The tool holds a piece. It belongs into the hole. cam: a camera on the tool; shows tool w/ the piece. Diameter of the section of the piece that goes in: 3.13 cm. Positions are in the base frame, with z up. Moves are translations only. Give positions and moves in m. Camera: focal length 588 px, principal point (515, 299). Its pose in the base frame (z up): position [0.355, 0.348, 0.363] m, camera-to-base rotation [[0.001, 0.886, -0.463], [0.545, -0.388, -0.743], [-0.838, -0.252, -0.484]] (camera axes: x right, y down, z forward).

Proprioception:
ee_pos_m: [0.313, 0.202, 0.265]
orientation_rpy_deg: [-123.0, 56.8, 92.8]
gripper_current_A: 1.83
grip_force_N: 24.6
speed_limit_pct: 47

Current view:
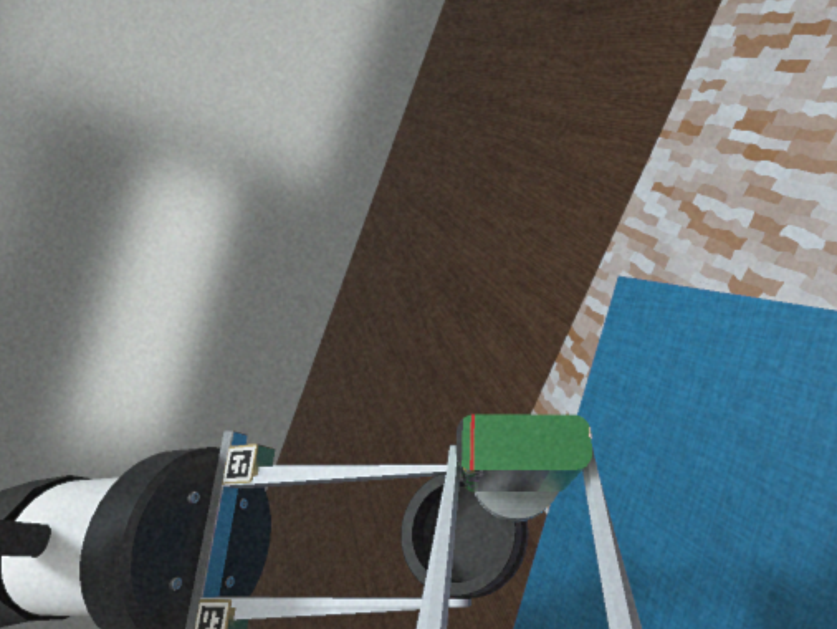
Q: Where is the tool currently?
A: [0.313, 0.202, 0.265]

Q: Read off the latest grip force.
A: 24.6 N
